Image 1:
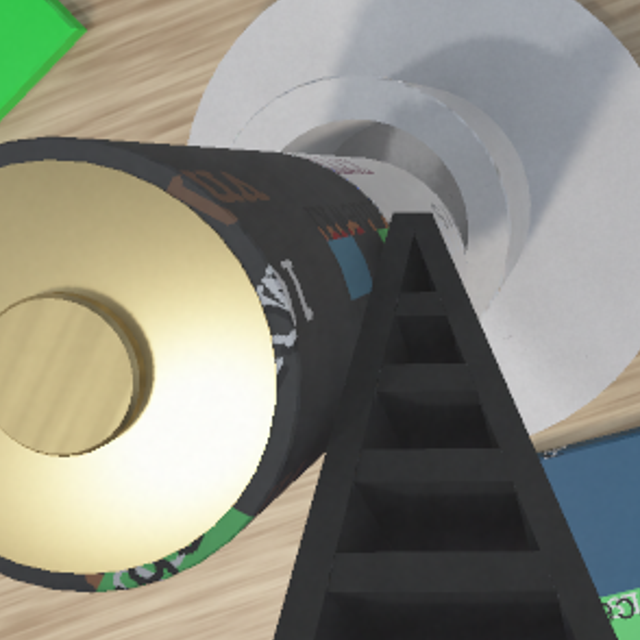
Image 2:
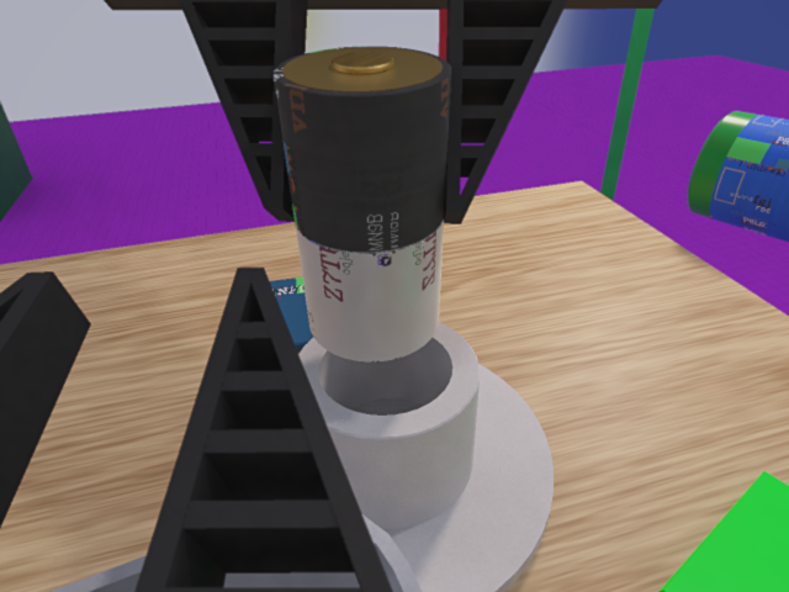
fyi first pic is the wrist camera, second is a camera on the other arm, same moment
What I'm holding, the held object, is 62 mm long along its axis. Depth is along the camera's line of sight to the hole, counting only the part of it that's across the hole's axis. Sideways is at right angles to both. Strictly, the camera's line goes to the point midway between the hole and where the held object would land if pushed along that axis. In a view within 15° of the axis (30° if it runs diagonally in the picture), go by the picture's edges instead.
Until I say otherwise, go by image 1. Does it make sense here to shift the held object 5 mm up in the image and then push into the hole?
Not yet. Tilt the held object's rear end 4 deg down in the image, pivoting on its leading end. Then make that move, and slide it straight in.
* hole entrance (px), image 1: (360, 228)
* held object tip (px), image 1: (356, 270)
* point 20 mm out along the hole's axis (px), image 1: (316, 247)
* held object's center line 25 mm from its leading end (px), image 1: (284, 295)
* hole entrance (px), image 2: (385, 366)
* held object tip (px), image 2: (374, 317)
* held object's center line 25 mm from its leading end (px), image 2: (370, 233)
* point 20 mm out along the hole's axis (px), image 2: (382, 302)
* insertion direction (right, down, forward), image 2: [0.03, 0.83, 0.56]
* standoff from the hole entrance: 12 mm
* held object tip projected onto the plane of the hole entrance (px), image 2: (376, 354)
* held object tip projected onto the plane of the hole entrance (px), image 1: (379, 256)
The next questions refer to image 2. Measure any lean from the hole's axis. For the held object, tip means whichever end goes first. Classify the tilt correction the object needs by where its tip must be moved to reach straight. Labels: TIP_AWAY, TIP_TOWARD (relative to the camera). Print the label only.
TIP_TOWARD
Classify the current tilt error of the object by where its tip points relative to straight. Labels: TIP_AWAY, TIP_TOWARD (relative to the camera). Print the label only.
TIP_AWAY
